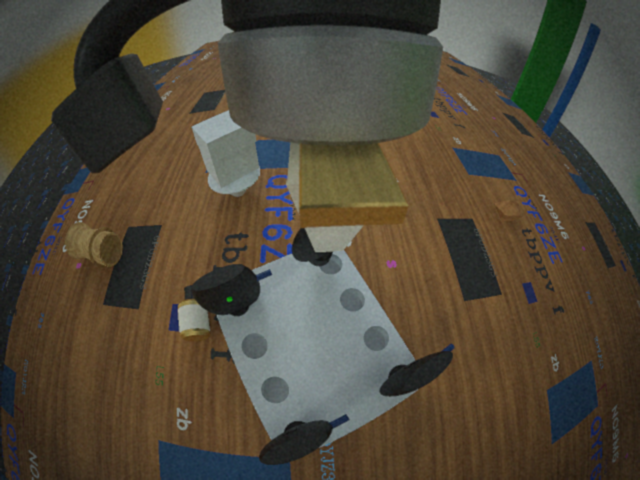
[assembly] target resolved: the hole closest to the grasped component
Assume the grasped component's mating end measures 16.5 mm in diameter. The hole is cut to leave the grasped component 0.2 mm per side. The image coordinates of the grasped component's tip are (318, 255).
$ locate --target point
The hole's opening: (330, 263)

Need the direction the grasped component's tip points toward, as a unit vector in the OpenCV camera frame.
[-0.10, 0.38, 0.92]
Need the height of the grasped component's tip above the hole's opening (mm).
10.1 mm
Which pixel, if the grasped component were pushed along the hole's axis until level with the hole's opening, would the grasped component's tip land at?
(318, 262)
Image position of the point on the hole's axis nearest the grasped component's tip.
(331, 256)
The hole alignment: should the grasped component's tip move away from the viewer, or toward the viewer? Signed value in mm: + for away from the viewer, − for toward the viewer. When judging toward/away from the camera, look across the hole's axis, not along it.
-0.2
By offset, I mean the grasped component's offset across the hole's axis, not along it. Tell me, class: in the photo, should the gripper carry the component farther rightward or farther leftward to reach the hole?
It should carry it farther rightward.
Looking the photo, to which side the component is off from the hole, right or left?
Left
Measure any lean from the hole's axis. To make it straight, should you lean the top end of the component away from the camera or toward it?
away
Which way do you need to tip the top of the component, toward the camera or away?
away
